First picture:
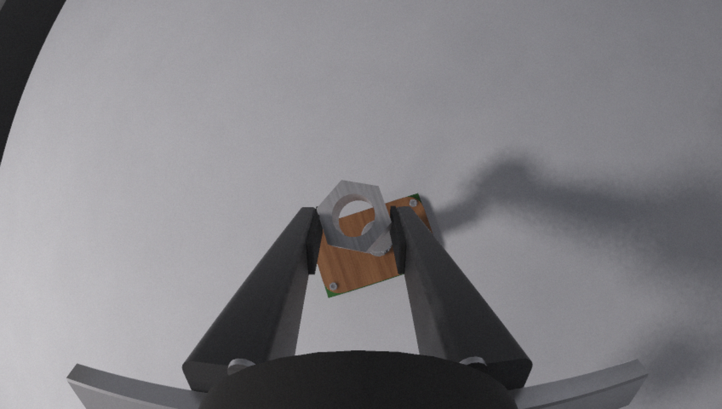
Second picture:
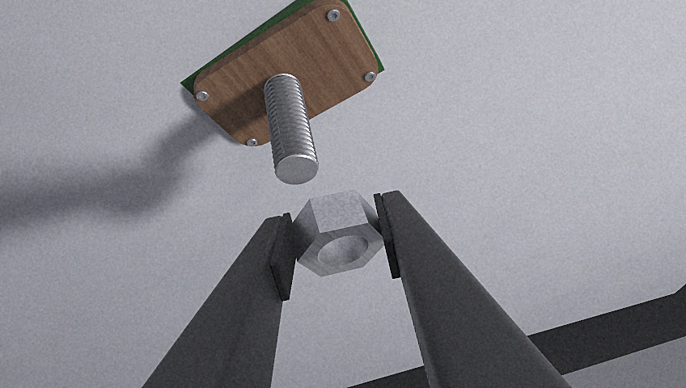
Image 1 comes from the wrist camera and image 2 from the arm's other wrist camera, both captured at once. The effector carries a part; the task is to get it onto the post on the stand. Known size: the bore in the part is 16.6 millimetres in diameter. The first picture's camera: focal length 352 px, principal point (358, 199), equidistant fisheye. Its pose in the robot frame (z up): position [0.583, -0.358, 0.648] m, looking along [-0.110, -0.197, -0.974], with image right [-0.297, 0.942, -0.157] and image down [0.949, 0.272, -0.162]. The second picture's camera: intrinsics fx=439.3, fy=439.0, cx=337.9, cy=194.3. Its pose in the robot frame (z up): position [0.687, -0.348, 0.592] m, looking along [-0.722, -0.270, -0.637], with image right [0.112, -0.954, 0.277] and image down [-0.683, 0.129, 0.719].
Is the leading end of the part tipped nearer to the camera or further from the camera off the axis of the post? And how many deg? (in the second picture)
0°
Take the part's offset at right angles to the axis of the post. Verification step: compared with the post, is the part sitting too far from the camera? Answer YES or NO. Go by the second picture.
YES
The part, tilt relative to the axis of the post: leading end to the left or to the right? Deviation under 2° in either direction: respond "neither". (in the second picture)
Left
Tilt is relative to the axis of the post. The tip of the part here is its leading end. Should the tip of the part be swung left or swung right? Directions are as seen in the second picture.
It should be swung right.
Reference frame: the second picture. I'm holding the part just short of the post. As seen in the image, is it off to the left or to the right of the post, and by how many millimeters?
To the right, 8.5 mm
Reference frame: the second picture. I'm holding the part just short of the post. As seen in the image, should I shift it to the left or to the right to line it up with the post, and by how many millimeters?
To the left, 8.5 mm
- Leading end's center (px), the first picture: (358, 220)
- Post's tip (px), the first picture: (377, 236)
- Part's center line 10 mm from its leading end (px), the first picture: (354, 216)
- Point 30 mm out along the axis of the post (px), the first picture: (377, 229)
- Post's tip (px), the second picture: (297, 171)
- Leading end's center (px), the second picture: (332, 218)
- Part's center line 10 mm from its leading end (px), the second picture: (340, 242)
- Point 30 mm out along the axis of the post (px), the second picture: (310, 242)
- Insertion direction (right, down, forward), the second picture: [-0.19, -0.77, 0.61]
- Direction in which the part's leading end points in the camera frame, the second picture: [-0.26, -0.74, 0.61]
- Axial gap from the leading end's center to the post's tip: 19.8 mm
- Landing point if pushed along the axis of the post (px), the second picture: (322, 174)
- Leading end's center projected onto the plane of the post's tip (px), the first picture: (360, 225)
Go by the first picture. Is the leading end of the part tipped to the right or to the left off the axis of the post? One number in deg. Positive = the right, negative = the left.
4
